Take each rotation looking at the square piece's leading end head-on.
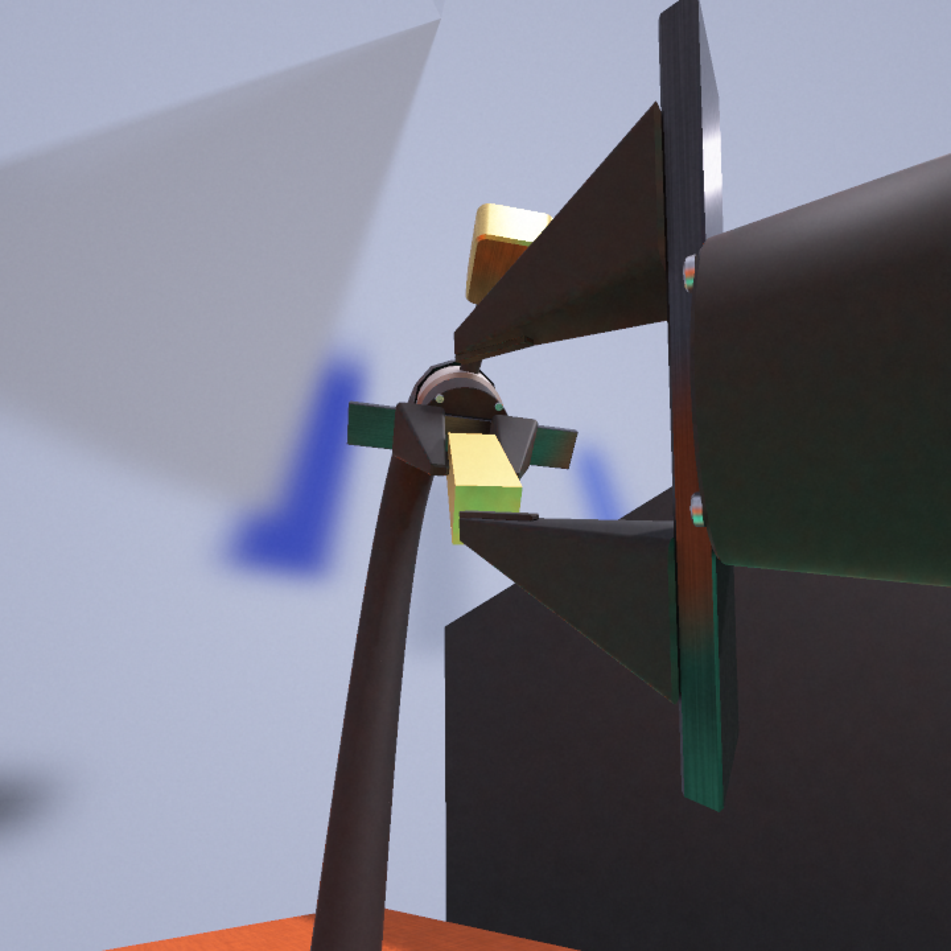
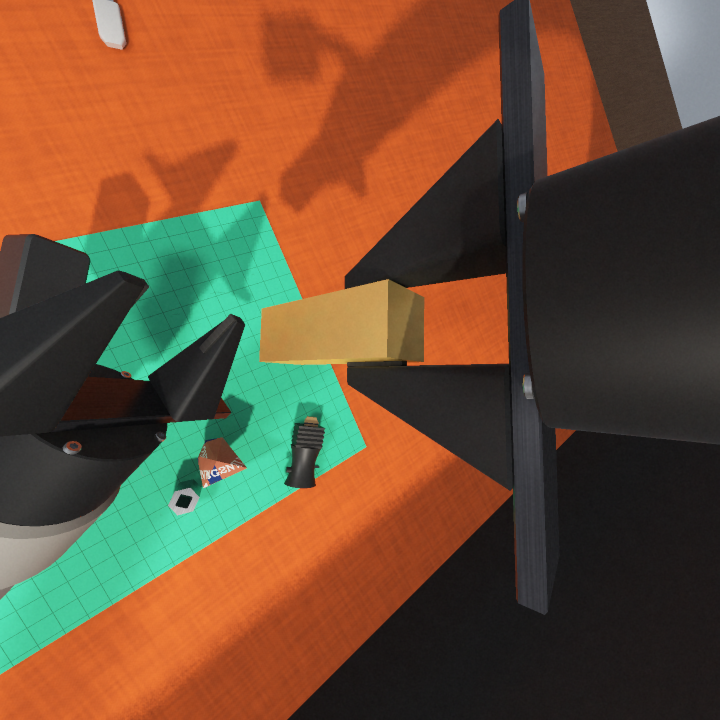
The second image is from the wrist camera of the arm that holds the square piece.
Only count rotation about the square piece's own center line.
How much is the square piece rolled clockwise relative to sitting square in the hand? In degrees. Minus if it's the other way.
-5
